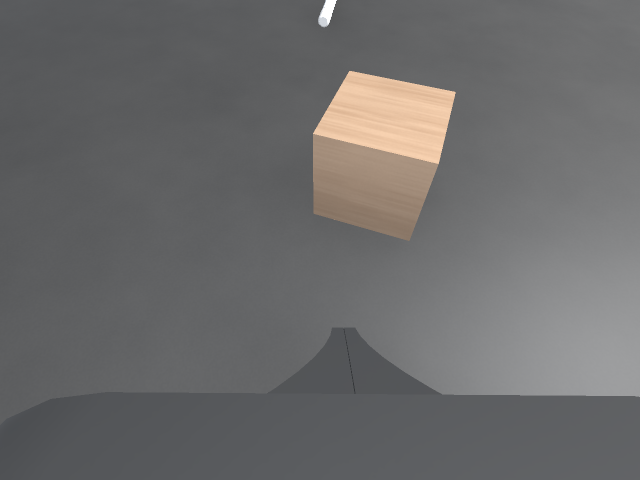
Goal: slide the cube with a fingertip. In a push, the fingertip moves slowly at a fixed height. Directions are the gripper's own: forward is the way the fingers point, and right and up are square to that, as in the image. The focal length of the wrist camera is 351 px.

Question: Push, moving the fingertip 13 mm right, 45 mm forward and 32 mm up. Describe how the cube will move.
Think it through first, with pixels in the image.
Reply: The push goes from [342, 340] to [370, 204].
In the image, it goes mostly up.
The center of mass is at [379, 156]. Projected to the push's height, it's at [375, 178].
The push's line passes through the center of mass.
Pushing up, through the center of mass, slides it with almost no turn.
Answer: It slides along with almost no turn.
